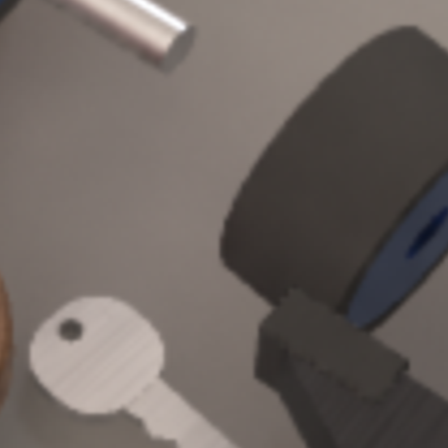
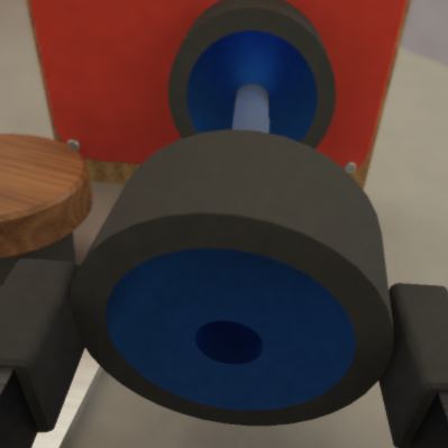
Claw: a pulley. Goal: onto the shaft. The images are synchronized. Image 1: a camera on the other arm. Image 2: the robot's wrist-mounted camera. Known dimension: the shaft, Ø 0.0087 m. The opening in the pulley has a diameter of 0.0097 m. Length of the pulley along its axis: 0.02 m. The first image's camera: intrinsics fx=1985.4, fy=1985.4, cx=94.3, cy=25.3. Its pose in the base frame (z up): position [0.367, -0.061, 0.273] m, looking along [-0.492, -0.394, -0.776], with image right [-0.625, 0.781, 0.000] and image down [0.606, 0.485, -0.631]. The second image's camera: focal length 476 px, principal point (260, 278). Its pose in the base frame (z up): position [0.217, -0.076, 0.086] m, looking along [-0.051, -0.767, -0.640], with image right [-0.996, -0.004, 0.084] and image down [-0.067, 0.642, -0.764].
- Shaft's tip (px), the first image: (178, 50)
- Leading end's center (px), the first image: (319, 146)
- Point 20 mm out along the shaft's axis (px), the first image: (288, 117)
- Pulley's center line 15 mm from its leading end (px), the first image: (399, 210)
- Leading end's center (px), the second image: (247, 250)
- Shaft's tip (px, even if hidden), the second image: (248, 165)
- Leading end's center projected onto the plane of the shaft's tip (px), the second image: (250, 178)
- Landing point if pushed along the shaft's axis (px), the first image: (180, 60)
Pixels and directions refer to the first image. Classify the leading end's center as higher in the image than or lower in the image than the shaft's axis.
Lower
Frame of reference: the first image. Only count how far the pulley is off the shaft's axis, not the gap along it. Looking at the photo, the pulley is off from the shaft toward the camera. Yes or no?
No
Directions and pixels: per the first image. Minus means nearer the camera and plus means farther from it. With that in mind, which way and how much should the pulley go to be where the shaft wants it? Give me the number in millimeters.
-2.8 mm
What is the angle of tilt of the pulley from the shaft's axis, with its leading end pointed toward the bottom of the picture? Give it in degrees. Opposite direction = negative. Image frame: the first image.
-7
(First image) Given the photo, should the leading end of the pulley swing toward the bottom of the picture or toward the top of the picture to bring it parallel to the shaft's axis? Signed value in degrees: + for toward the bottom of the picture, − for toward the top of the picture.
7
